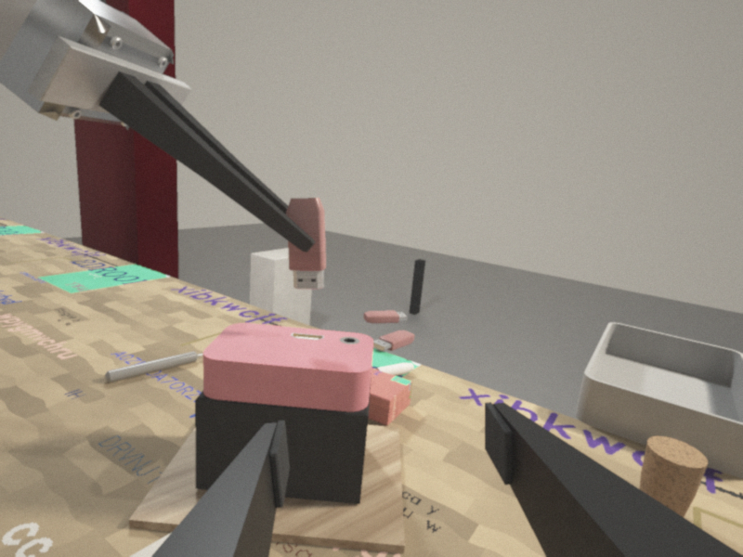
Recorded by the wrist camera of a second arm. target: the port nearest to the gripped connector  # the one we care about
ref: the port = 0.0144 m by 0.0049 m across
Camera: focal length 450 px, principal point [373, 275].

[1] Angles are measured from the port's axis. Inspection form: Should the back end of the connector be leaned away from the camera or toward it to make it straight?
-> The back end should be leaned 5° toward the camera.
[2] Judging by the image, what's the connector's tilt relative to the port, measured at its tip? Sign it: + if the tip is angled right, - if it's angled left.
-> 5°
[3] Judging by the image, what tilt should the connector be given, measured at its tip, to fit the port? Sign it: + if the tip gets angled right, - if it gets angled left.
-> -5°
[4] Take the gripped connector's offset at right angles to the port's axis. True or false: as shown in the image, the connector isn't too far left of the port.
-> False
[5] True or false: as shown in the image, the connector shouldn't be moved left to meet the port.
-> True
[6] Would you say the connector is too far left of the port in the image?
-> Yes
